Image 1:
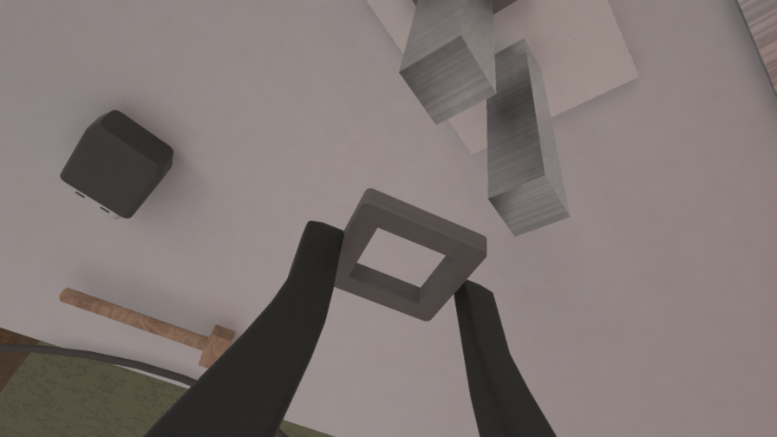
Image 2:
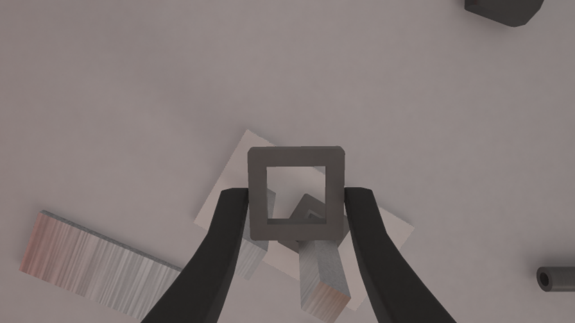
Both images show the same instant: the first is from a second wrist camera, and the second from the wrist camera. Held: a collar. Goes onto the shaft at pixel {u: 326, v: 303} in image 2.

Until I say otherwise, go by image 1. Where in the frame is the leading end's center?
(402, 251)
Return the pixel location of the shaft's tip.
(447, 83)
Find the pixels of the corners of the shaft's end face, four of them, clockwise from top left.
(398, 72), (460, 35), (496, 94), (436, 125)
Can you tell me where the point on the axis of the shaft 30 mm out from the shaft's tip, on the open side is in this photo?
(432, 224)
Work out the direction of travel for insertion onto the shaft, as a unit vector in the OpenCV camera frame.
[0.14, -0.67, 0.73]
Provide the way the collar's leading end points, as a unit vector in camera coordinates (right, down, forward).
[0.14, -0.67, 0.73]
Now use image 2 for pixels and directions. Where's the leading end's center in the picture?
(296, 191)
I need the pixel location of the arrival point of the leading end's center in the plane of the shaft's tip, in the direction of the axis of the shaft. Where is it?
(296, 189)
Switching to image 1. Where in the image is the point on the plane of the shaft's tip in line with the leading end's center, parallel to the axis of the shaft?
(403, 244)
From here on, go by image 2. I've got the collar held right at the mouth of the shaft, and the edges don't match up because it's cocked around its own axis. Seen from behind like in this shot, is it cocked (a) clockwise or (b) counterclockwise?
b
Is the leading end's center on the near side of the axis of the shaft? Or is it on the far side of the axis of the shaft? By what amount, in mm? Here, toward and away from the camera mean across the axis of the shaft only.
near side, 34 mm
